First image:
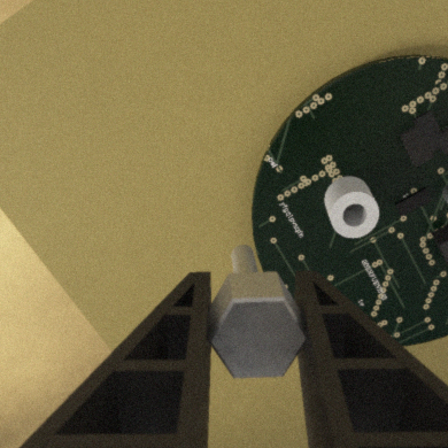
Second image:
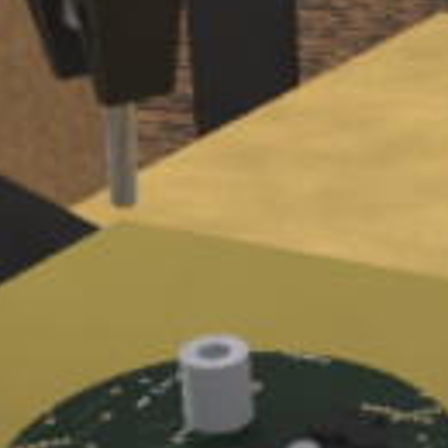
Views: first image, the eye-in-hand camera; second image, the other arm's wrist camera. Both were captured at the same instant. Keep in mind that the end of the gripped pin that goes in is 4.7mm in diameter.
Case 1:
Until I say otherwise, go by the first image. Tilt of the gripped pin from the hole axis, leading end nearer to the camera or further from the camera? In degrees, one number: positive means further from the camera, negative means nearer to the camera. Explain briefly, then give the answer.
If it were straight, the gripped pin would be seen about 22° from end-on
It's seen about 19° from end-on
Its tail end leans 22 - 19 = 3° nearer to the camera, so its leading end points further from the camera
Answer: 3
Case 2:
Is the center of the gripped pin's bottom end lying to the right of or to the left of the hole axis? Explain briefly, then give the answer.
Leading end at (242, 254), hole at (354, 215)
Gap along the axis ≈ 17.9 mm
Pushed straight in, it lands at (241, 225)
Its miss has a component of 112.6 px to the left
Scale that way ≈ 4.32 px/mm
Offset = 112.6 / 4.32 = 26.1 mm
Answer: left
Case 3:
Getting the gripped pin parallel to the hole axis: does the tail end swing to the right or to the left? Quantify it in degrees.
left, 4°
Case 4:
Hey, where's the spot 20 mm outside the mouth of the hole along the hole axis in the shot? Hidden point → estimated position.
(368, 247)
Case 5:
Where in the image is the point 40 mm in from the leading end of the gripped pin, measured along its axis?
(257, 332)
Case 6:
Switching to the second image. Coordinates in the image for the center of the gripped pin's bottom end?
(123, 204)
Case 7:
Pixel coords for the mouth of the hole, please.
(213, 351)
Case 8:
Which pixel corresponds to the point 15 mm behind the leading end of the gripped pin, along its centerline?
(120, 119)
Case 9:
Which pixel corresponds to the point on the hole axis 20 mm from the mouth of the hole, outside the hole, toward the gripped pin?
(203, 238)
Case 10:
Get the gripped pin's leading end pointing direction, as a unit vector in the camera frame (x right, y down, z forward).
[-0.08, 0.88, 0.46]
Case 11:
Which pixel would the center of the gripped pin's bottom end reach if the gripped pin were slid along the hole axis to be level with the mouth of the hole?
(135, 298)
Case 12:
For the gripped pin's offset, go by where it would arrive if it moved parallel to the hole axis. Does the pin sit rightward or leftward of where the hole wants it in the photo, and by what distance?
Leftward, 12.1 mm
